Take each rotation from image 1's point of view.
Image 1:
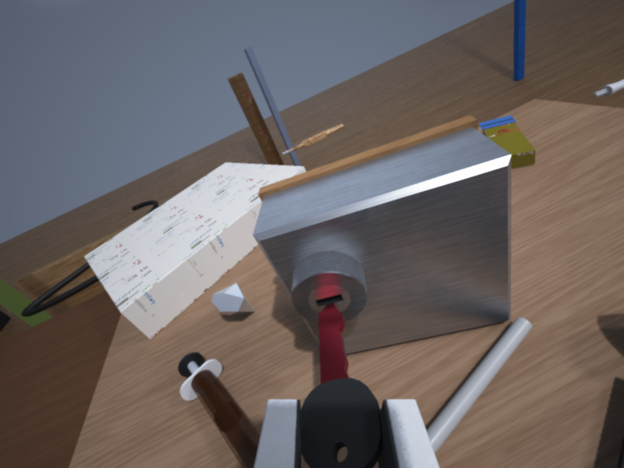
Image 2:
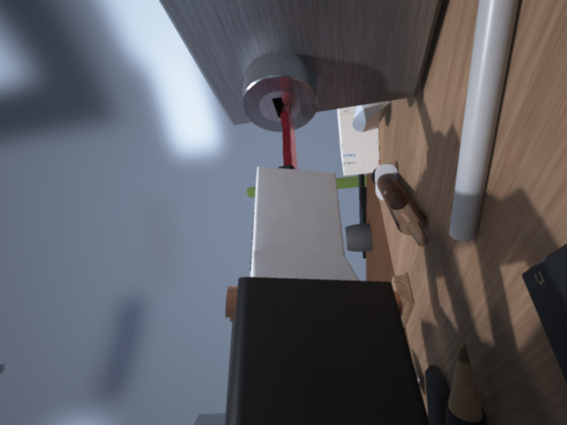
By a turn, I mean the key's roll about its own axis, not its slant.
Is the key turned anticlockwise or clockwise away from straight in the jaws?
anticlockwise

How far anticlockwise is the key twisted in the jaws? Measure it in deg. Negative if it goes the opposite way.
24
